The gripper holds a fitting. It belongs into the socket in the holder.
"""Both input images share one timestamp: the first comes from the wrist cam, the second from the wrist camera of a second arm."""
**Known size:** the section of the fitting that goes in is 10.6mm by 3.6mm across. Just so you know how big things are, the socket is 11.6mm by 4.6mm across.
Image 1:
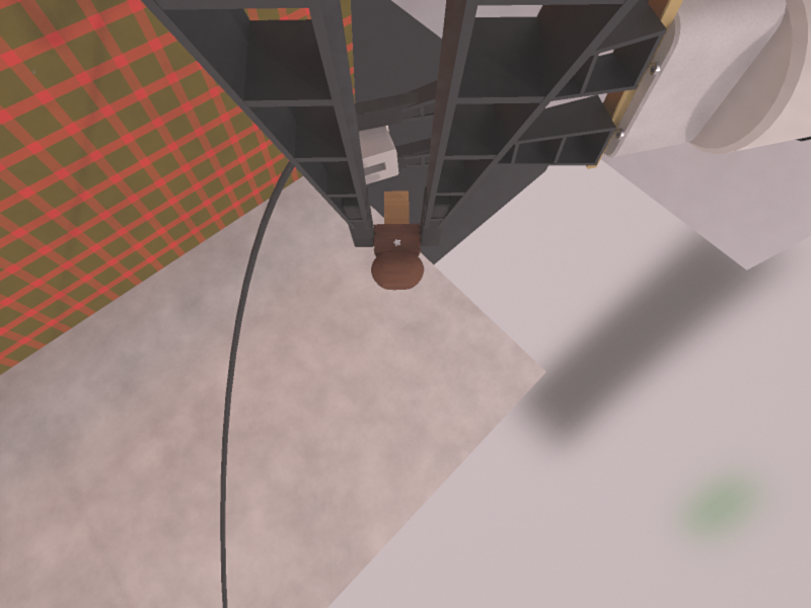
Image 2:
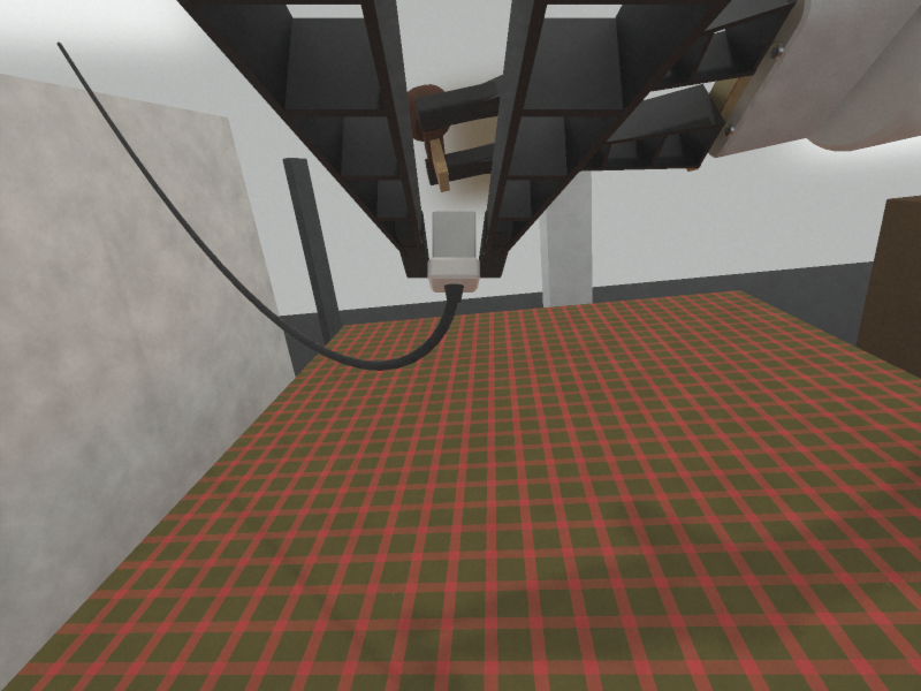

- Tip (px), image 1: [396, 193]
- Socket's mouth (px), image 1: [373, 169]
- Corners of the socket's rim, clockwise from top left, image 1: [359, 169], [385, 161], [386, 169], [361, 176]
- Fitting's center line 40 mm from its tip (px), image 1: [397, 281]
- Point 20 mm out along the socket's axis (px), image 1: [386, 204]
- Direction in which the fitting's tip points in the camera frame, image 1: [-0.02, -0.98, 0.20]
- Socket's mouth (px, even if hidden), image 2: [454, 222]
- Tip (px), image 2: [444, 182]
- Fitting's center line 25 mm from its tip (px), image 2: [431, 132]
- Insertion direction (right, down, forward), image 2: [0.00, 1.00, -0.08]
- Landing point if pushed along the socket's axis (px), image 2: [444, 216]
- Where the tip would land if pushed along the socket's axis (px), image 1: [387, 171]
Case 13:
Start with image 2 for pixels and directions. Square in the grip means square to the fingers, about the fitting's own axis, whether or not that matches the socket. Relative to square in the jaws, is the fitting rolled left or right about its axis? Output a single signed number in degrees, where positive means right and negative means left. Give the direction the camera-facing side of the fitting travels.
0.0
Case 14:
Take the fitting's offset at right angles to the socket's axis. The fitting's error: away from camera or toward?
Toward the camera.
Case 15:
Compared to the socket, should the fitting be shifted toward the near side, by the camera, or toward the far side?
Toward the far side, 6 mm.
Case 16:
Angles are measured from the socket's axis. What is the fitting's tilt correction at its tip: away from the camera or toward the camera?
The tip needs 17.7° away from the camera.
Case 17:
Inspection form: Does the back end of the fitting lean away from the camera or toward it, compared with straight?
The back end leans 17.7° away from the camera.
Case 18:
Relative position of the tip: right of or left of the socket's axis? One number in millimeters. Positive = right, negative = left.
-4
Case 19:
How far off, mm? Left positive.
4 mm
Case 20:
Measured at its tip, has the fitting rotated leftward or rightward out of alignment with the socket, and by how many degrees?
Rightward, 11.9°
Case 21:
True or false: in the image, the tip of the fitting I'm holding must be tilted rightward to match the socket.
False
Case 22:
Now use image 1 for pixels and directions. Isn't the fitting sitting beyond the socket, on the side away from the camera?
Yes
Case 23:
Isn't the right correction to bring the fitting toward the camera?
Yes
